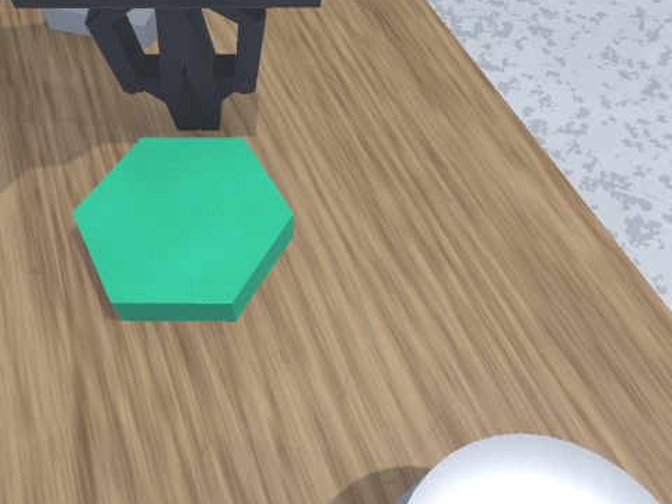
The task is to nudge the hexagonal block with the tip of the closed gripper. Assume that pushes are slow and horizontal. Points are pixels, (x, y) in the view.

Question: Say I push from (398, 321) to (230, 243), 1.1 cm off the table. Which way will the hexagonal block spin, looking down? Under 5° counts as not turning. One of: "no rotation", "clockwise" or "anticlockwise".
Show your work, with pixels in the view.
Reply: In the view, it goes mostly left.
The center of mass is at (186, 224). Projected to the push's height, it's at (184, 219).
The push's line passes through the center of mass.
Pushing left, through the center of mass, slides it with almost no turn.
Answer: no rotation
